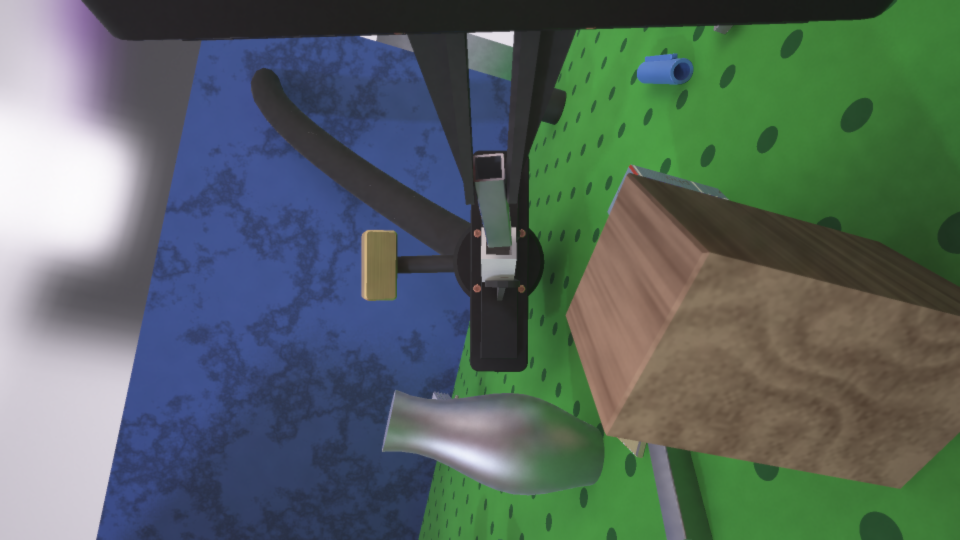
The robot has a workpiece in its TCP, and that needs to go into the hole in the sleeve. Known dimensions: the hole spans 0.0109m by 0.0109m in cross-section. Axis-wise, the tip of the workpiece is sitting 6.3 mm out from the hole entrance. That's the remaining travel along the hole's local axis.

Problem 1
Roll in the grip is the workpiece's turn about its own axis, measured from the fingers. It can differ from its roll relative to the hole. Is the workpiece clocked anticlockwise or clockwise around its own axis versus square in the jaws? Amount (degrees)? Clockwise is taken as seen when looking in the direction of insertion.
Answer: 0.0°

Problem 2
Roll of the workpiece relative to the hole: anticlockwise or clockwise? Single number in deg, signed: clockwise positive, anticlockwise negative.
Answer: -1.9

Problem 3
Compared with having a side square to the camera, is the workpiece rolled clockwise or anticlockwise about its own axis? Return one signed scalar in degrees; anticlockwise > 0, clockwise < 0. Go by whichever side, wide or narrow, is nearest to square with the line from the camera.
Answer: -6.4

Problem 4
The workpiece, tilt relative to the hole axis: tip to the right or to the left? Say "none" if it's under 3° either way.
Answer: right

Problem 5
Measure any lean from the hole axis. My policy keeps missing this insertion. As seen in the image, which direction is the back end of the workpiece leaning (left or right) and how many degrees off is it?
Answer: Left, 5.3 degrees
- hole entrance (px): (498, 242)
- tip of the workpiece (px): (499, 235)
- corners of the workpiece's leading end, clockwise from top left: (487, 225), (511, 224), (512, 246), (487, 247)
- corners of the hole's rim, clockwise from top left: (485, 231), (511, 231), (511, 254), (485, 254)
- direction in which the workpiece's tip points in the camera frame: [0.11, 0.37, 0.92]
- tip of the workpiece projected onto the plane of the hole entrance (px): (499, 242)
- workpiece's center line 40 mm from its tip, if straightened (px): (502, 182)
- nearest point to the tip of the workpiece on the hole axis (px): (499, 236)
